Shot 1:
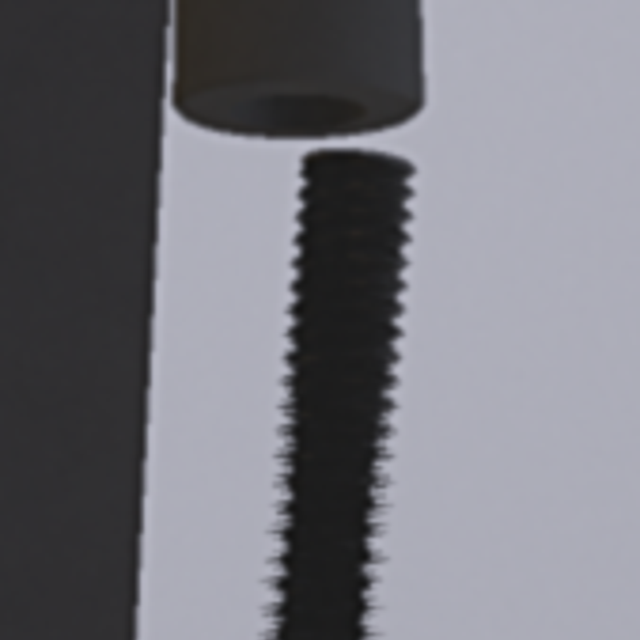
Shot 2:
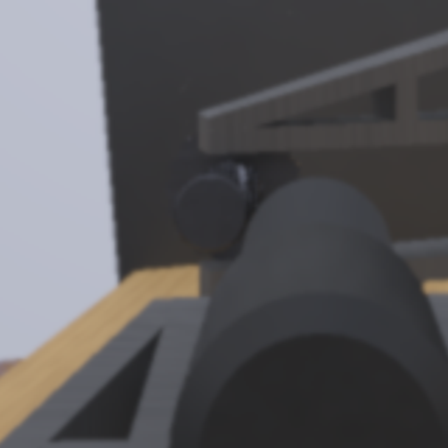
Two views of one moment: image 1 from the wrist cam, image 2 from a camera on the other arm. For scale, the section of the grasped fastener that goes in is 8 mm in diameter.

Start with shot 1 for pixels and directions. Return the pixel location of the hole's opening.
(298, 112)
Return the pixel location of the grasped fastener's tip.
(358, 160)
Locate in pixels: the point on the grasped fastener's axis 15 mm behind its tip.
(339, 391)
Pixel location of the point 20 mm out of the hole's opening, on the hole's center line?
(301, 455)
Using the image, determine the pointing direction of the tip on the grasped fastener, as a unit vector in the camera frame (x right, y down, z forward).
[0.11, -0.95, 0.31]
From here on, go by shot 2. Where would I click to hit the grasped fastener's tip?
(210, 213)
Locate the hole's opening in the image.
(317, 254)
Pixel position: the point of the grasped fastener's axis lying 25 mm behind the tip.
(224, 198)
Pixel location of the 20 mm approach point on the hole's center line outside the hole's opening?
(317, 219)
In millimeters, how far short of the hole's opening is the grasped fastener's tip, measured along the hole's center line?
0 mm
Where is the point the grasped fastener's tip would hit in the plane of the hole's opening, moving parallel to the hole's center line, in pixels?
(210, 213)
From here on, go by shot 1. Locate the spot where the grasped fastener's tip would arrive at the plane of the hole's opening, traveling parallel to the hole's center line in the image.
(358, 153)
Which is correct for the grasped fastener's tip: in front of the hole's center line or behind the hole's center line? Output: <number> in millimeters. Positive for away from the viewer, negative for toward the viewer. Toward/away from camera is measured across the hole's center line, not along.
11
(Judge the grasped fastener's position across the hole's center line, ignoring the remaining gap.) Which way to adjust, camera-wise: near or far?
Near.
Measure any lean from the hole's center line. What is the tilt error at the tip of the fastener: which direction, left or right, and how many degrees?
Right, 6°
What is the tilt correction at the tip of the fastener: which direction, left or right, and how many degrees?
Left, 6°
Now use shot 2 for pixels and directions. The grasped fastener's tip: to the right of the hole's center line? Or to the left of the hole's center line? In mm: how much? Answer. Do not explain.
11 mm left
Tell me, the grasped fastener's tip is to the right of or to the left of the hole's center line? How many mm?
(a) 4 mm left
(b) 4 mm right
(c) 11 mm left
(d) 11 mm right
c
